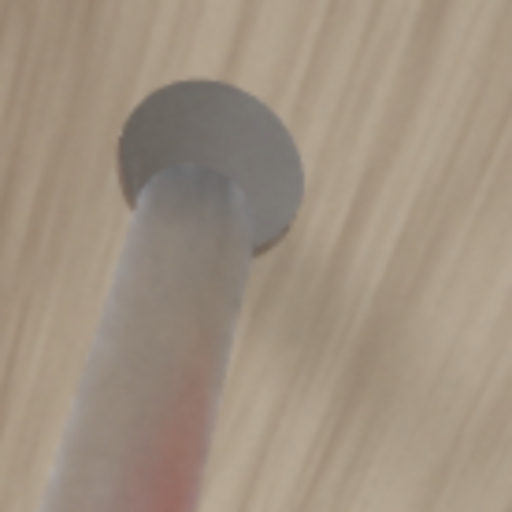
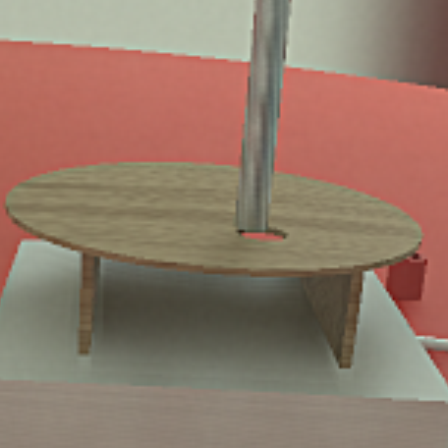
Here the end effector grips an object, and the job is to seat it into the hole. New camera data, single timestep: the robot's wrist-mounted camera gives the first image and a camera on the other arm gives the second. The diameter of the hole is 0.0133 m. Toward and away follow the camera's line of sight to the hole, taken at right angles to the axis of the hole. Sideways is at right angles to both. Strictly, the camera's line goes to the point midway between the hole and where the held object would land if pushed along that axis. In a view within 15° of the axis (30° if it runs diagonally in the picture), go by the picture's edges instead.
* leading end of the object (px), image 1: (196, 224)
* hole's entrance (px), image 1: (210, 175)
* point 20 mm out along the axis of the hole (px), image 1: (172, 313)
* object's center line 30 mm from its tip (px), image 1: (135, 450)
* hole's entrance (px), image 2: (262, 233)
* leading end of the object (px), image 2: (250, 227)
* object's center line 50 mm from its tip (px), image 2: (270, 34)
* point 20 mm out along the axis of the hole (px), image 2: (270, 157)
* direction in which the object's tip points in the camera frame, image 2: [-0.08, 0.89, 0.44]
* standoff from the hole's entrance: 1.4 mm
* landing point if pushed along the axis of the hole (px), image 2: (250, 232)
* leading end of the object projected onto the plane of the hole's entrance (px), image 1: (198, 215)
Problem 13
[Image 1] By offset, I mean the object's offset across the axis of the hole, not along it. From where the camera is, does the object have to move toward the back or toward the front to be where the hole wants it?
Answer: front
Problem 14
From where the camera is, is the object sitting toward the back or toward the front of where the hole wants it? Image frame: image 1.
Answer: back
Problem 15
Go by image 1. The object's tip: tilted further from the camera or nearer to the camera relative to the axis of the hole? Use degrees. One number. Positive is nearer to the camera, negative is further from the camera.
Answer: 0
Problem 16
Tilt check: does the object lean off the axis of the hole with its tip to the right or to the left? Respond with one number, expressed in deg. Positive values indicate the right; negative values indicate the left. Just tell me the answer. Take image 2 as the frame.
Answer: 0
